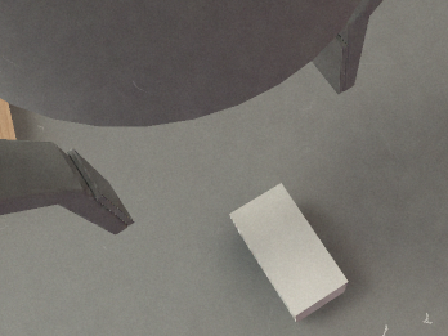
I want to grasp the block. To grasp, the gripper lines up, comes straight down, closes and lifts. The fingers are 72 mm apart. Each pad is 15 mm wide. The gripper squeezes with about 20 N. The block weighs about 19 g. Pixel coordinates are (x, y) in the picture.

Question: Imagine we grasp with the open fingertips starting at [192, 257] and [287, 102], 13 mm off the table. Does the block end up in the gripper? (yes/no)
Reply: no
